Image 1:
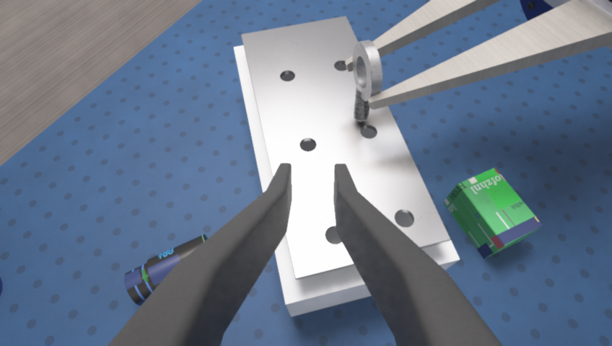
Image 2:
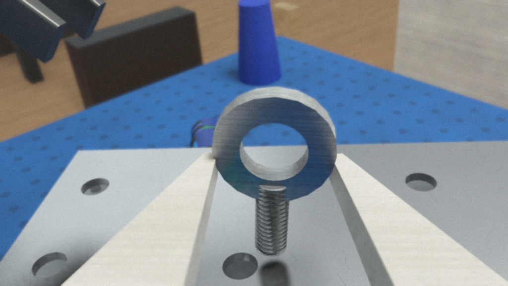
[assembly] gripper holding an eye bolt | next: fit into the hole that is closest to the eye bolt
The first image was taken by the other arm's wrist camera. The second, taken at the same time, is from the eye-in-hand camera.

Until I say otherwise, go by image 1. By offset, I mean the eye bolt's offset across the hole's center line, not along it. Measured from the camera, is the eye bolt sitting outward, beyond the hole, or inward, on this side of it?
Outward
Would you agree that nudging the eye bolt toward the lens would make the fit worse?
No
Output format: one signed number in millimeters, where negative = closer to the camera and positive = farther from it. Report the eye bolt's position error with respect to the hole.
7.1
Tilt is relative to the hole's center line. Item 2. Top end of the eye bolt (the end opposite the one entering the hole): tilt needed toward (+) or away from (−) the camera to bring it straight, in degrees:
4°
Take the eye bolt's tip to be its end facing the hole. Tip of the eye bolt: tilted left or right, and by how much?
Right by 3°
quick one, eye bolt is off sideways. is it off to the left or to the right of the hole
to the left
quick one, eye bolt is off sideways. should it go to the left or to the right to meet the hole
to the right
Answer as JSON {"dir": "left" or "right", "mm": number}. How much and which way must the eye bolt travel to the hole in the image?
{"dir": "right", "mm": 7.2}
